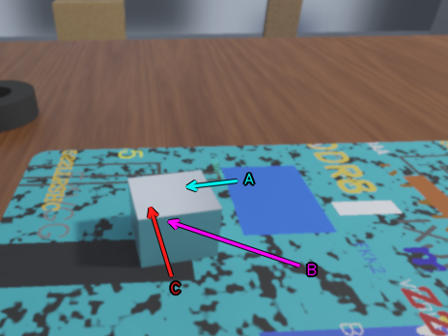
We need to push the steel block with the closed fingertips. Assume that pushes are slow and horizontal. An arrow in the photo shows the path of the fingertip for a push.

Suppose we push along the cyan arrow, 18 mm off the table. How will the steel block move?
It slides, and turns counterclockwise by about 15° (seen from above).
